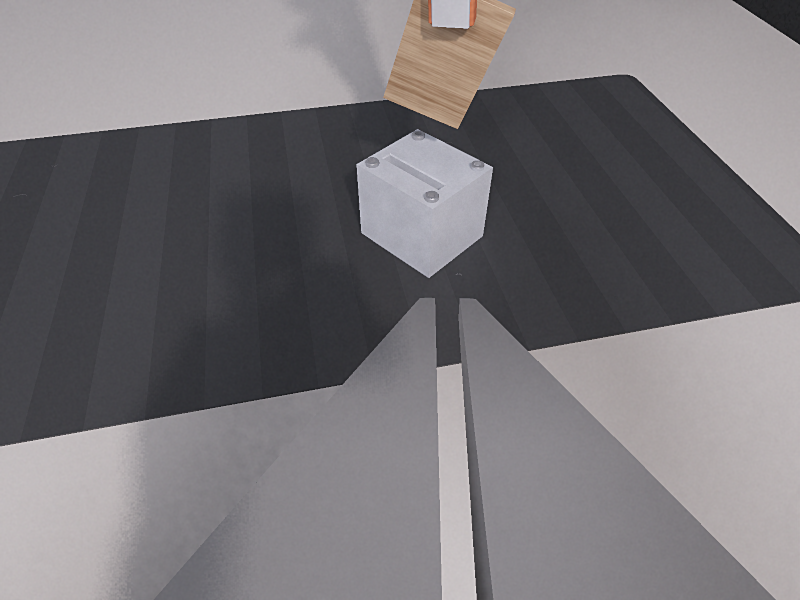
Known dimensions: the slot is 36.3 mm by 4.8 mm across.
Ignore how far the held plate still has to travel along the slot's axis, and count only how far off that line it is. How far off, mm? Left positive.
-3.1 mm
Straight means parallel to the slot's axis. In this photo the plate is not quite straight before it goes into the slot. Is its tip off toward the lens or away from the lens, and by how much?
Away from the lens, 14°
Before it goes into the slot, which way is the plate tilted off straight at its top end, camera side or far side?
Camera side
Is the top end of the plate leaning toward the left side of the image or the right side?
Right side
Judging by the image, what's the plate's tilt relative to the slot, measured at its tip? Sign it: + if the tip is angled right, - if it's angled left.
-16°
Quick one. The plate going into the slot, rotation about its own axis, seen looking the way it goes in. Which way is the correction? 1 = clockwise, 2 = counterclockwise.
1
